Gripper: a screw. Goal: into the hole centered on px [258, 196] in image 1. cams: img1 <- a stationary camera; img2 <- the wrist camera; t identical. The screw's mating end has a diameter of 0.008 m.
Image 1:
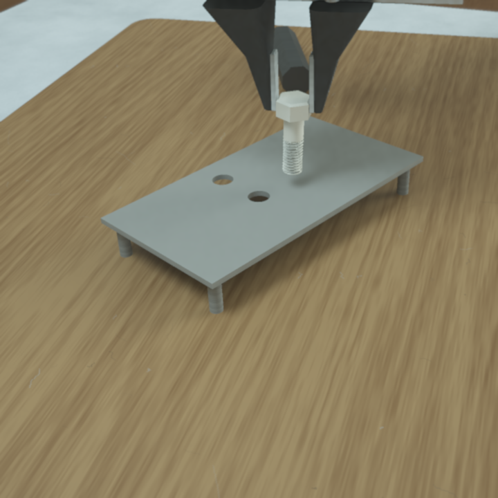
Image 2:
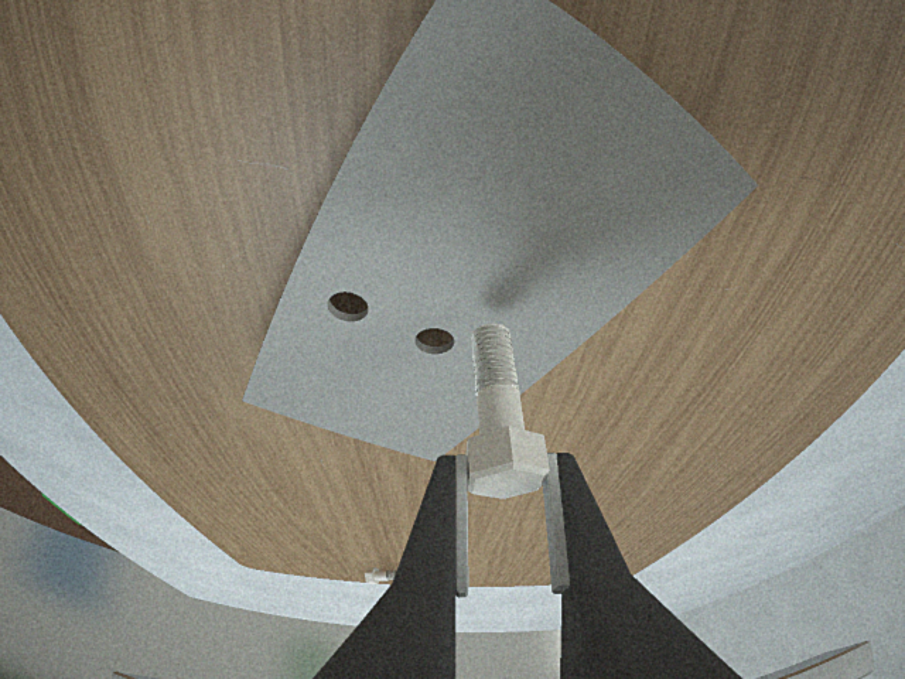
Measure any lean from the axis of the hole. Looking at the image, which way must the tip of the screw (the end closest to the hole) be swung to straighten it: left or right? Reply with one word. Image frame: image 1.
right
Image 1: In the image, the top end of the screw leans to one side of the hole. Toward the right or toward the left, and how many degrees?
Toward the right, 2.3°
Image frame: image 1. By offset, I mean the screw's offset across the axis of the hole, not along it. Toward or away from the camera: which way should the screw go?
Toward the camera
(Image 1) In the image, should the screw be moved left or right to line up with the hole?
Left
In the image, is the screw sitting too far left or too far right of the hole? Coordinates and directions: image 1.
Right
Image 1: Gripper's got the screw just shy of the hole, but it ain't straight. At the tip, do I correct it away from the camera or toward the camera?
Toward
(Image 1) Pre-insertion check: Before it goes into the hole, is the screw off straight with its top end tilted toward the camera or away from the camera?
Its top end is tilted 1.7° toward the camera.
